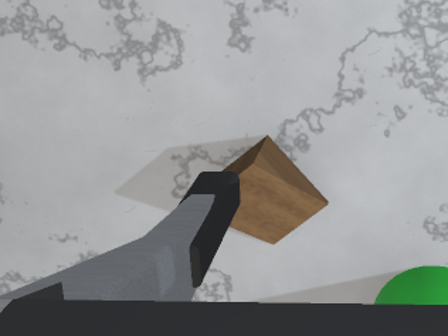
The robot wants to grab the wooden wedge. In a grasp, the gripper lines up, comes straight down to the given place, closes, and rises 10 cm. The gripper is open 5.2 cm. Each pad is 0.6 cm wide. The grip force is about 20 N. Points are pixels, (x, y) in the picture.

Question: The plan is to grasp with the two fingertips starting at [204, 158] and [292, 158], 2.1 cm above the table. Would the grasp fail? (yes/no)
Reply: yes
